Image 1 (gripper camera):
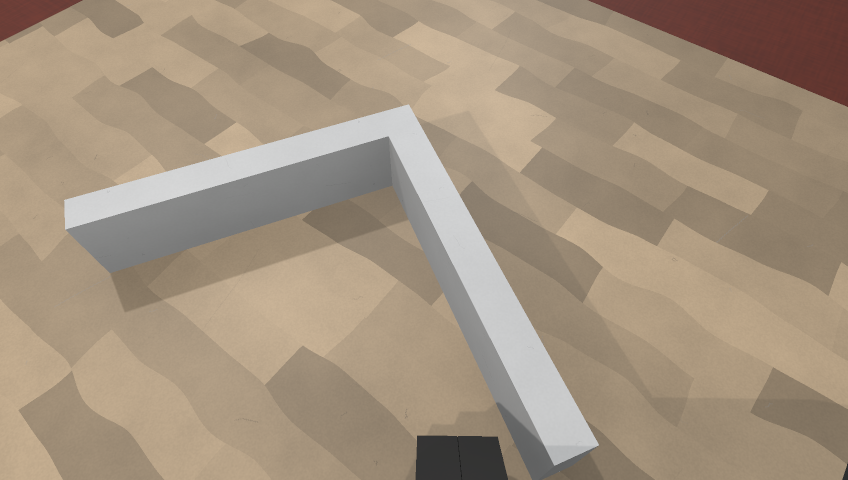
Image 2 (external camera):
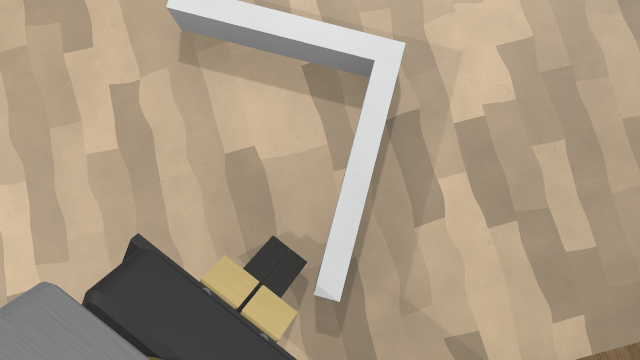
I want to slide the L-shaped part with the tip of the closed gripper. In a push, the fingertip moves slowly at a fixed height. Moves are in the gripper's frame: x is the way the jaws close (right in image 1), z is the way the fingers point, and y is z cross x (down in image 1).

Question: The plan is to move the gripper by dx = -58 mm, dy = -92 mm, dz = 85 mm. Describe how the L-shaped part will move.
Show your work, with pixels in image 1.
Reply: The push goes from [456, 457] to [321, 156].
In image 1, it goes mostly up.
The center of mass is at [359, 232]. Projected to the push's height, it's at [360, 240].
The push's line passes through the center of mass.
Pushing up, through the center of mass, slides it with almost no turn.
Answer: It slides along with almost no turn.
